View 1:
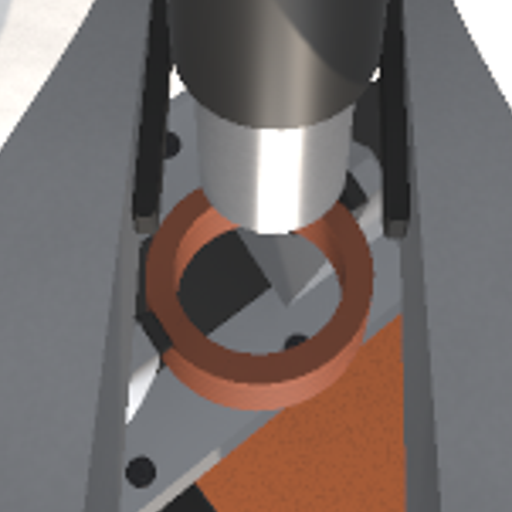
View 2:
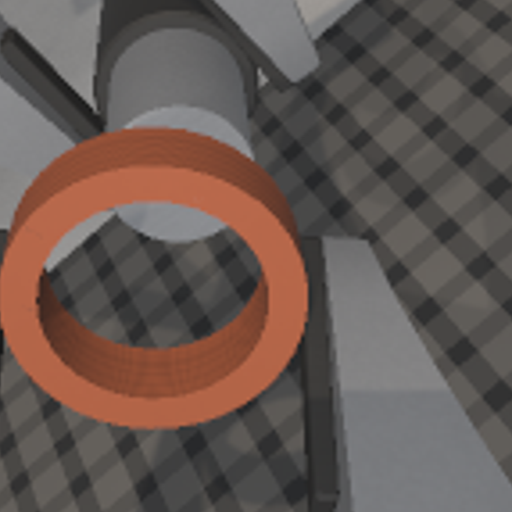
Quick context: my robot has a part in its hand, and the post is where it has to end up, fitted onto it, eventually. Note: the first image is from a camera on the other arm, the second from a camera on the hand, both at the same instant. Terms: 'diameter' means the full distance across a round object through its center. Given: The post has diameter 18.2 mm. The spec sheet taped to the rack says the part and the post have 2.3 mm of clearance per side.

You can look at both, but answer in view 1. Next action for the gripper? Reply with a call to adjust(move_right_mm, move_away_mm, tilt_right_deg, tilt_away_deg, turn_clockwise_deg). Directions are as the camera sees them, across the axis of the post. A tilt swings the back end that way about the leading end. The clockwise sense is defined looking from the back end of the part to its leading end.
adjust(1.3, 3.0, 1, 0, 0)
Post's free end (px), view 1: (272, 165)
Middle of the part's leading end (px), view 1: (260, 270)
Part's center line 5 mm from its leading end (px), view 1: (259, 287)
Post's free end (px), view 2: (178, 175)
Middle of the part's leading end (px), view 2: (154, 257)
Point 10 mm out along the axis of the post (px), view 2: (180, 216)
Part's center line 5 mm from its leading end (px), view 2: (153, 283)
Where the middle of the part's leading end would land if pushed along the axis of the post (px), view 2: (154, 164)
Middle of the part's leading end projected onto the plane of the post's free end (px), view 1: (261, 186)
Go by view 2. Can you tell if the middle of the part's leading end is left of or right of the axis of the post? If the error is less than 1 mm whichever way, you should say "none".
Left
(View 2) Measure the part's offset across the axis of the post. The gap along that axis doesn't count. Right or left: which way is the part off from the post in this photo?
It's off to the left.
